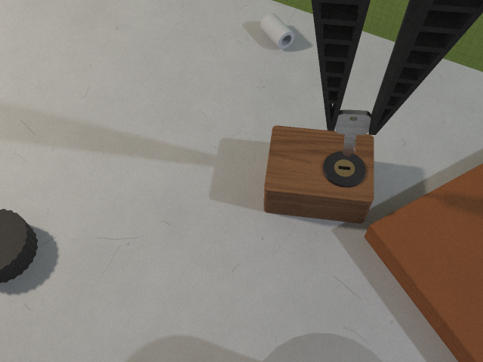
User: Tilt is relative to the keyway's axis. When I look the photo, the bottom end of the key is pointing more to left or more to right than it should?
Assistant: right
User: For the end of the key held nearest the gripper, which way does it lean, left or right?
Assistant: left
